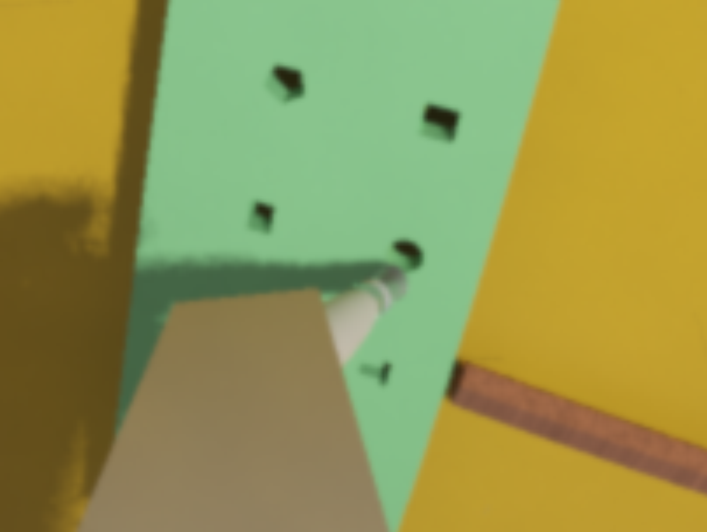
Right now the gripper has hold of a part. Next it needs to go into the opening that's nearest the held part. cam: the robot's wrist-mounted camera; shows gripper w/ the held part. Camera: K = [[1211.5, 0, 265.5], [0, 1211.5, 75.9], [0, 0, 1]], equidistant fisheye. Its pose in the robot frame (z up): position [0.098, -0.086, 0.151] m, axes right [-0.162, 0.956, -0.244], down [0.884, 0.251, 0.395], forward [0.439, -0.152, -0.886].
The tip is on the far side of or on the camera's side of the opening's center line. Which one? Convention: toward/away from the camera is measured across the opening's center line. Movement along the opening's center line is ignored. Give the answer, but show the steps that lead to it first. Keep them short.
Tip at (391, 281), opening at (405, 256)
Gap along the axis ≈ 3.2 mm
Pushed straight in, it lands at (395, 268)
Its miss has a component of 14.6 px away from the camera
Scale that way ≈ 6.12 px/mm
Offset = 14.6 / 6.12 = 2.4 mm
So: far side
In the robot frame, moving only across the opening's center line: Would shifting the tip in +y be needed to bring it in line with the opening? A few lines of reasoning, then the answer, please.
Move right ≈ 0.8 mm, along [0.01, 1.00, 0.00]
Move away from the camera ≈ -2.4 mm, along [1.00, -0.01, 0.00]
y: 0.8 × 1.0 + -2.4 × -0.01 = 0.8 mm
So: yes
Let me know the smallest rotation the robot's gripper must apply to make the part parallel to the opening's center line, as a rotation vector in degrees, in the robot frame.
[-14, 12, 0]
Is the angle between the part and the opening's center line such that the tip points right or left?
right
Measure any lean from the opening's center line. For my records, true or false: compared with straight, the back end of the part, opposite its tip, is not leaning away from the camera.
True
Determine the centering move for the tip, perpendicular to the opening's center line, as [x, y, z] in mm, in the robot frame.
[-2.4, 0.8, 0.0]
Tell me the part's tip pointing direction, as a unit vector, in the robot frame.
[0.21, 0.24, -0.95]
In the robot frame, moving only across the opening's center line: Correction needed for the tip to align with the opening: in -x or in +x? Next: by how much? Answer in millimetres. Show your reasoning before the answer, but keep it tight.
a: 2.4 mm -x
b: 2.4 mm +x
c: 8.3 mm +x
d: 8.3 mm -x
Move right ≈ 0.8 mm, along [0.01, 1.00, 0.00]
Move away from the camera ≈ -2.4 mm, along [1.00, -0.01, 0.00]
x: 0.8 × 0.01 + -2.4 × 1.0 = -2.4 mm
So: a
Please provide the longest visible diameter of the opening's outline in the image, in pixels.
38
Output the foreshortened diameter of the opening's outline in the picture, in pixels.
32
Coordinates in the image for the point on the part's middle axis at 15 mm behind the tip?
(351, 315)
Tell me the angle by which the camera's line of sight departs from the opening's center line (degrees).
33
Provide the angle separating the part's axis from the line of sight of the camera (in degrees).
26
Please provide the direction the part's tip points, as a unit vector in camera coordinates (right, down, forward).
[0.42, -0.13, 0.90]
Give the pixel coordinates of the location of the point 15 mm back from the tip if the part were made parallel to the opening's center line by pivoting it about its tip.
(372, 346)
